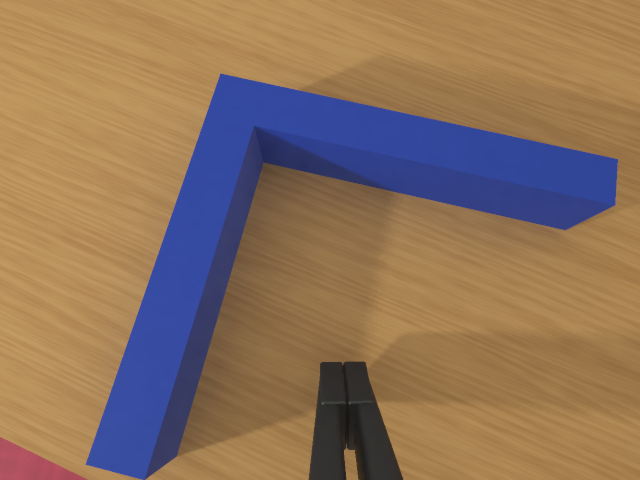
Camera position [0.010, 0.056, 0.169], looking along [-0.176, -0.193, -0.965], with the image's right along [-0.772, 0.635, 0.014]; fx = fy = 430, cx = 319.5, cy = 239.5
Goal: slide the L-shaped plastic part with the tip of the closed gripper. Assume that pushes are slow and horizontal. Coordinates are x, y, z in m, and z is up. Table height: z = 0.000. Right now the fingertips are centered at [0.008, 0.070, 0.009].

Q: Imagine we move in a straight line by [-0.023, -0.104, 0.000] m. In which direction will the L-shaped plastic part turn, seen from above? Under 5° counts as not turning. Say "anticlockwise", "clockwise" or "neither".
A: clockwise

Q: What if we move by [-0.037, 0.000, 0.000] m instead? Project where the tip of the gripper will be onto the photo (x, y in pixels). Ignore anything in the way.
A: [419, 316]

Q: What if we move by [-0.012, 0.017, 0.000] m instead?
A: [400, 400]
